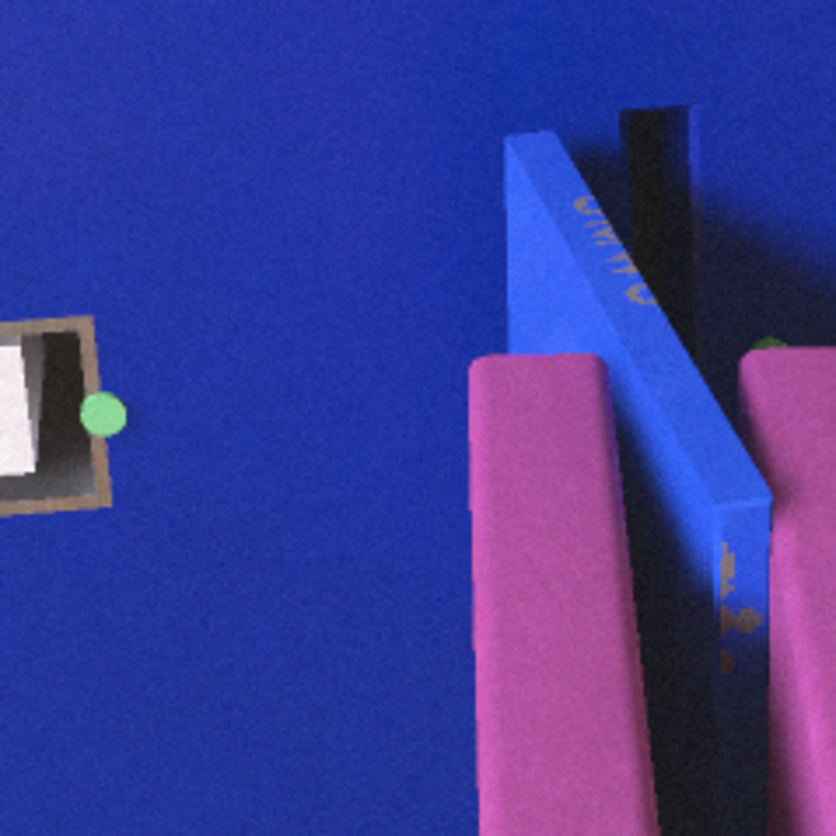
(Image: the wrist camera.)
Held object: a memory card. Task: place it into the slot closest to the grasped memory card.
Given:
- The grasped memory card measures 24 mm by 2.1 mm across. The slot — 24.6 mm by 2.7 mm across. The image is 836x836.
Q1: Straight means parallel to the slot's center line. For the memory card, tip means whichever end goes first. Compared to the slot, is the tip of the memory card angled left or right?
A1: Left.

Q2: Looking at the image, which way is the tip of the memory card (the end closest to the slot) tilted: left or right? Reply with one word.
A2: left

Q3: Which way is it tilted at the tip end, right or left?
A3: left

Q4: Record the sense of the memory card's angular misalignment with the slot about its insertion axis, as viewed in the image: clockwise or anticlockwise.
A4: clockwise

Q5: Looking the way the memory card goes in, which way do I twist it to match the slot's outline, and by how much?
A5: Counterclockwise, 2°

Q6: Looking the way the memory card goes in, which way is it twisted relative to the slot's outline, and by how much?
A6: Clockwise, 2°

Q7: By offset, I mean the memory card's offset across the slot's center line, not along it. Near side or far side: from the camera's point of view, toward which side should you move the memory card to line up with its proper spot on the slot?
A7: Far side

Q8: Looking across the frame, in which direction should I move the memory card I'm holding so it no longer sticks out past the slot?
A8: To the right.

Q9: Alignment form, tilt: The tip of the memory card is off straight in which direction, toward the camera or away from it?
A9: The tip is off straight by 2° toward the camera.

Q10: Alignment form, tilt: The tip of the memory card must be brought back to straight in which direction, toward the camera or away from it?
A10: The tip must be brought back 2° away from the camera.
